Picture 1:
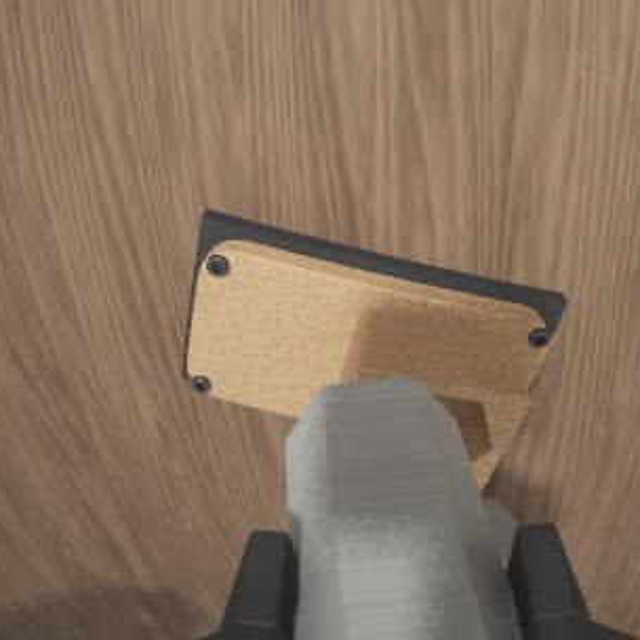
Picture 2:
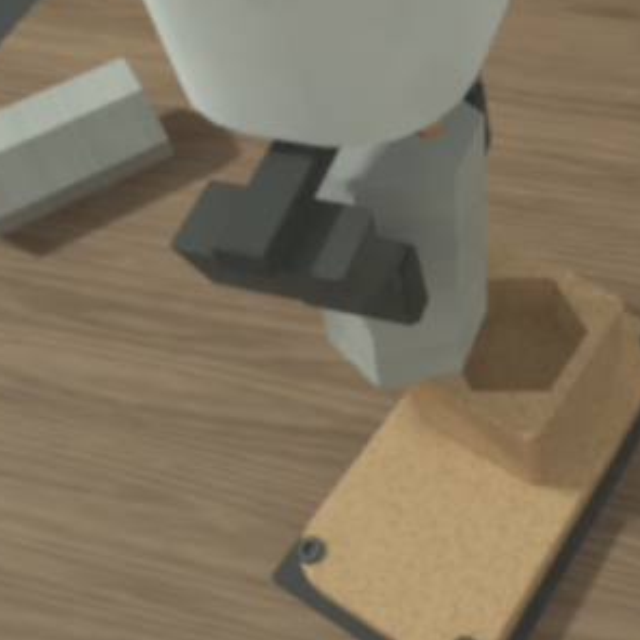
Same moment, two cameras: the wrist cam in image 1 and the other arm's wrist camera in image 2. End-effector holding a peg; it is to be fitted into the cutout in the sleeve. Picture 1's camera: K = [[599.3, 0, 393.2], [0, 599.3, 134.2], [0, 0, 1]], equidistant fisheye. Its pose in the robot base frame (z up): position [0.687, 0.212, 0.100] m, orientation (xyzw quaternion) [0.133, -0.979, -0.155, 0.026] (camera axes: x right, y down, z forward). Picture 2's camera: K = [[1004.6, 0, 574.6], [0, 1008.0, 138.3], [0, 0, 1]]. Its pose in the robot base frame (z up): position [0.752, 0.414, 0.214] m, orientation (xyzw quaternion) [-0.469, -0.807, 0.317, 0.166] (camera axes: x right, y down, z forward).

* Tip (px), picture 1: (372, 432)
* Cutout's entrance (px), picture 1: (426, 439)
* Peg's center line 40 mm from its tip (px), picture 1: (400, 589)
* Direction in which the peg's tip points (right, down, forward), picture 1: [-0.15, -0.35, 0.93]
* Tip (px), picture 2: (408, 323)
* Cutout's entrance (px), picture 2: (514, 332)
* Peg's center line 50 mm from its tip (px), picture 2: (394, 171)
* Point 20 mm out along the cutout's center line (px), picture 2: (508, 288)
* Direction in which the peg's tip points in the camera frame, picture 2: [-0.05, 0.75, 0.66]
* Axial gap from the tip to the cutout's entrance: 17 mm
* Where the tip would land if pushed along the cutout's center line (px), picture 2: (418, 359)
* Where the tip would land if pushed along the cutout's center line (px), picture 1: (373, 382)
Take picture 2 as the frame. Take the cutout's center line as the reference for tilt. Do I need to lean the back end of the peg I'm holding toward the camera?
Yes.
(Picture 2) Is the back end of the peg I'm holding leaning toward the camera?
No.
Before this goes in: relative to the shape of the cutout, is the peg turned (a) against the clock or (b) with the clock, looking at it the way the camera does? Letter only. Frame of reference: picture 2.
a
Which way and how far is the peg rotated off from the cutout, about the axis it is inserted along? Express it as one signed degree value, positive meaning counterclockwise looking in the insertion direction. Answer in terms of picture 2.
+17°
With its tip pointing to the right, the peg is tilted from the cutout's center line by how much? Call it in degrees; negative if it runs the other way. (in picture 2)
-6
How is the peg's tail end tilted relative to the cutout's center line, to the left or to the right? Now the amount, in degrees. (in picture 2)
Right, 6°
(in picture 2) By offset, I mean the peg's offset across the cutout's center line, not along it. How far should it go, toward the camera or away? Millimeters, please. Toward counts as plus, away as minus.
-1 mm
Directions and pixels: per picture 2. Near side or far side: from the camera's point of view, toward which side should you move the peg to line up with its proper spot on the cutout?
Far side
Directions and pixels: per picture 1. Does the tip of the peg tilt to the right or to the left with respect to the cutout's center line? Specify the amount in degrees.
Left, 8°
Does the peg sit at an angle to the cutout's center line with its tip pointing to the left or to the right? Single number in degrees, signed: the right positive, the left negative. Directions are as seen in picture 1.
-8
